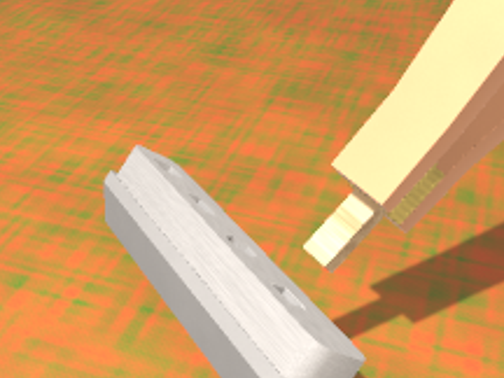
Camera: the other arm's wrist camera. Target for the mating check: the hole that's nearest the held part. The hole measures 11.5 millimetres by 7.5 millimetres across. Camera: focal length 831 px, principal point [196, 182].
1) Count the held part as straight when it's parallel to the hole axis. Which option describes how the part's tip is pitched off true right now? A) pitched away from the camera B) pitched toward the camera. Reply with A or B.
B
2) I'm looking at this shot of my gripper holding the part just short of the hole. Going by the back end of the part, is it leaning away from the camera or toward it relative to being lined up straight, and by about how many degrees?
Away from the camera, 9°
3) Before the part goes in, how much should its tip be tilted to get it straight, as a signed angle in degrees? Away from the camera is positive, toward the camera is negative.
+9°
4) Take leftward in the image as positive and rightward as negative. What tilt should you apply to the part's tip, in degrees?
-7°
